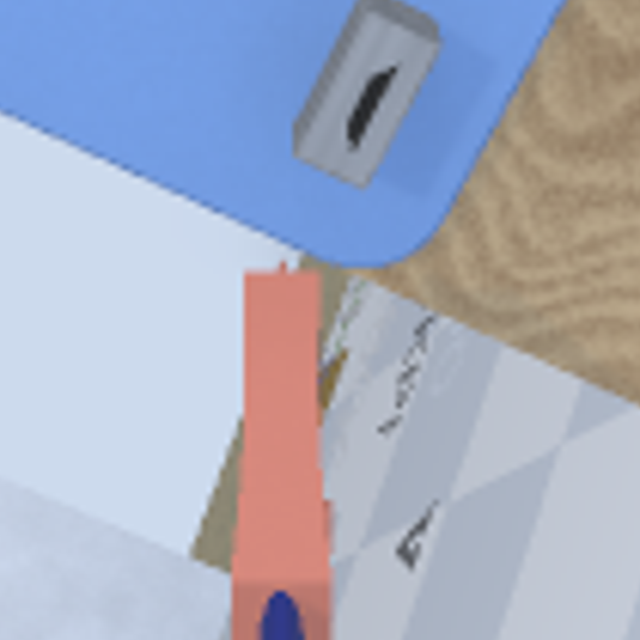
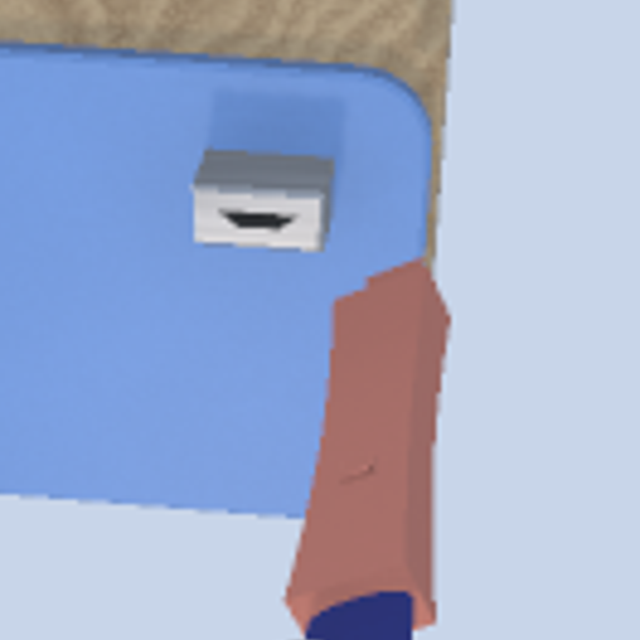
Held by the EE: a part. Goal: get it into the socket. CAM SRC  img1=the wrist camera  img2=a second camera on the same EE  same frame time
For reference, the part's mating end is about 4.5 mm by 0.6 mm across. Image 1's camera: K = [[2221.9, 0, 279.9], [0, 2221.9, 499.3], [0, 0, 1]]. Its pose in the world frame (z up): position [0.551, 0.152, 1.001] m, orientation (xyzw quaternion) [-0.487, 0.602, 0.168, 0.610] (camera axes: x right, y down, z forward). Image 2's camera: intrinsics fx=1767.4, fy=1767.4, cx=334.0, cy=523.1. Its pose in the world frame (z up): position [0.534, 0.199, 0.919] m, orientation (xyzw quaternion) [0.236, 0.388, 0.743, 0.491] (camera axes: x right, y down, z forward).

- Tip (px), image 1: (281, 290)
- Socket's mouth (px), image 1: (367, 105)
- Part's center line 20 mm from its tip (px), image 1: (281, 442)
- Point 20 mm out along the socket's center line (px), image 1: (380, 221)
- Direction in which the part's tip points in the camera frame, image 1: [0.00, -0.47, 0.88]
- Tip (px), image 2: (396, 270)
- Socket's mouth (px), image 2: (258, 220)
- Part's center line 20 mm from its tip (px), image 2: (380, 416)
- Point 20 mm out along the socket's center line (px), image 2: (218, 355)
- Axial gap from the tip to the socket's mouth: 5.6 mm
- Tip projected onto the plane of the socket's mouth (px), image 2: (401, 235)
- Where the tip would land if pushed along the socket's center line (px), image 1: (281, 256)

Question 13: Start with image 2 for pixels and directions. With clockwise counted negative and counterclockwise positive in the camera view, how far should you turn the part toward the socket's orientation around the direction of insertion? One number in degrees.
-26°

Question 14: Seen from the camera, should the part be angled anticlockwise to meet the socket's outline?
No
